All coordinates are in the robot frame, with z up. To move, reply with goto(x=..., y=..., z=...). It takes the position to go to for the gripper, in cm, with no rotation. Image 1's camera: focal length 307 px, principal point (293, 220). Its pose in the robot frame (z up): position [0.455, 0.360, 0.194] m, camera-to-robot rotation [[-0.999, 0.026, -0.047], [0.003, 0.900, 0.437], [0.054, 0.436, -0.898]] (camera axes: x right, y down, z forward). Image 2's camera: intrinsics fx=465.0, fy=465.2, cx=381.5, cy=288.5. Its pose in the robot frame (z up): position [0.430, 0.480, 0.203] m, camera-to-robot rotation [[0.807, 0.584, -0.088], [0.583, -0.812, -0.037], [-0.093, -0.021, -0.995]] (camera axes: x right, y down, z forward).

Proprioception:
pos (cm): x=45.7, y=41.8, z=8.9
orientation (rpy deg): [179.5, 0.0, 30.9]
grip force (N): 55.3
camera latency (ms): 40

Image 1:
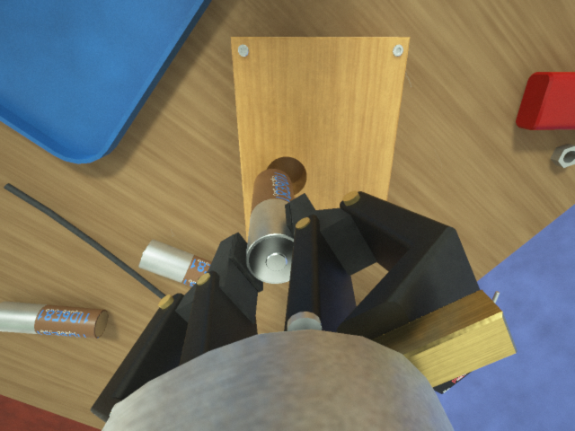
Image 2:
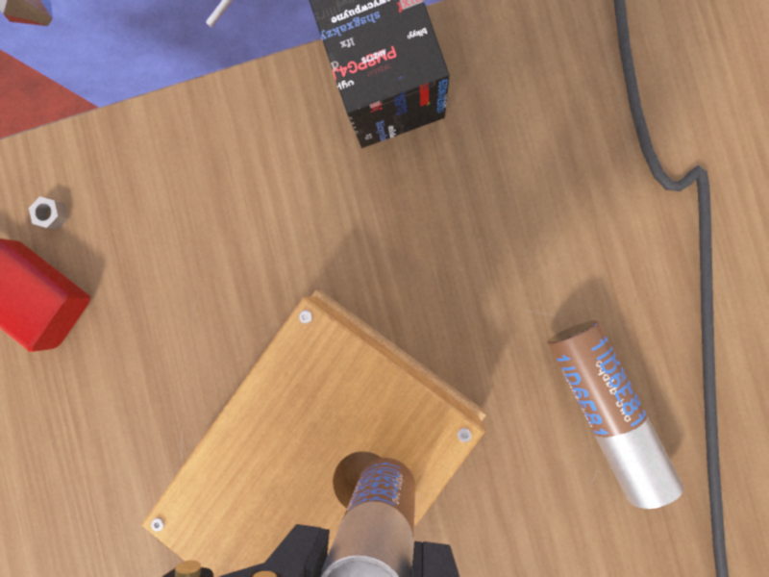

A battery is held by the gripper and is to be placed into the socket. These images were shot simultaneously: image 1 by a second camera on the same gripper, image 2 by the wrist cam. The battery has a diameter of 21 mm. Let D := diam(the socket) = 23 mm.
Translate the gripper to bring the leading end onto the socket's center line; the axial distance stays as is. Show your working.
Now at x=45.7, y=41.8, z=8.9
Move by x=-0.7, y=-0.5, z=0.0
x: 45.7 - 0.7 = 45.0
y: 41.8 - 0.5 = 41.3
z: 8.9 + 0.0 = 8.9
Final answer: goto(x=45.0, y=41.3, z=8.9)
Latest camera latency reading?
40 ms
